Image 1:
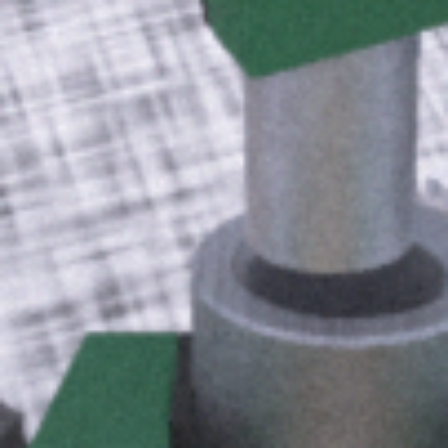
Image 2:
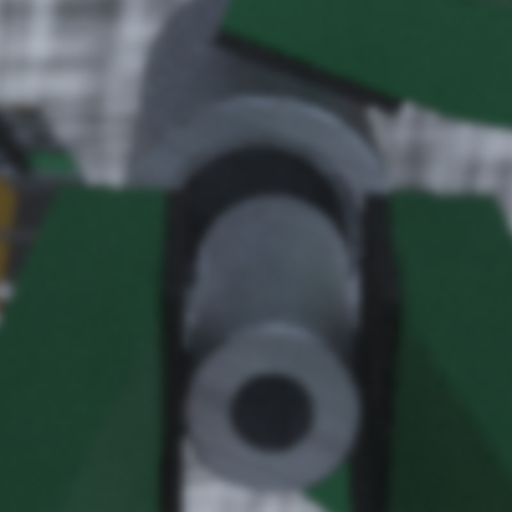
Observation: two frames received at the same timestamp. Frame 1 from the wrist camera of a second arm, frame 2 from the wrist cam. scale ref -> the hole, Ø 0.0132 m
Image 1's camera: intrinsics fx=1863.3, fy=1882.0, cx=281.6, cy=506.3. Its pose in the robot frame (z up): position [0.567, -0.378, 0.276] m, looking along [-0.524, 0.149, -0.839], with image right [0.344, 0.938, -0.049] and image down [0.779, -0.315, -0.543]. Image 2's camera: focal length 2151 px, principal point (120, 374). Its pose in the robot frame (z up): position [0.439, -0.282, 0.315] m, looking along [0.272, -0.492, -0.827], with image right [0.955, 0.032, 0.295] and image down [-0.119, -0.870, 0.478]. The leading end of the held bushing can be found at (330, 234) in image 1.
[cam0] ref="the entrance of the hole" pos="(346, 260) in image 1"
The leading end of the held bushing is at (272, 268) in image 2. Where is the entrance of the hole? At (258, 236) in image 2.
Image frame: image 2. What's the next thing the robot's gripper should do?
Move the held bushing 1 mm left and 2 mm closer to the camera. Then slide it straight in.
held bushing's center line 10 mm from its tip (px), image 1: (330, 83)
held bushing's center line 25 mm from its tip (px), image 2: (272, 385)
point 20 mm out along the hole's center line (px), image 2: (263, 322)
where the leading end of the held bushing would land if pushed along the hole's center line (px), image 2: (271, 257)
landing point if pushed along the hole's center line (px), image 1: (329, 272)
